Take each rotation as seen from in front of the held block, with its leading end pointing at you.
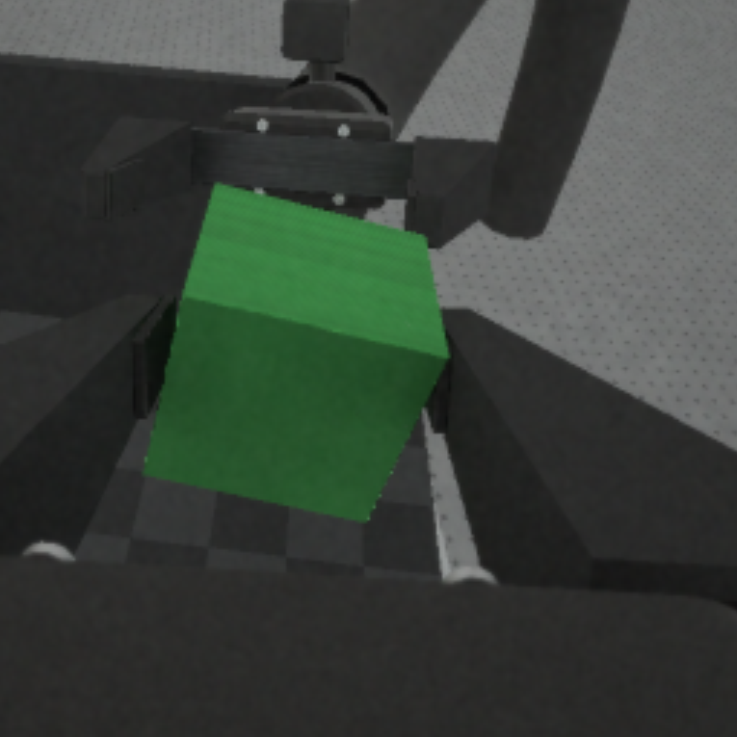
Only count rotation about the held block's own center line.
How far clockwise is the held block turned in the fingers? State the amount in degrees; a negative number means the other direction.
-14
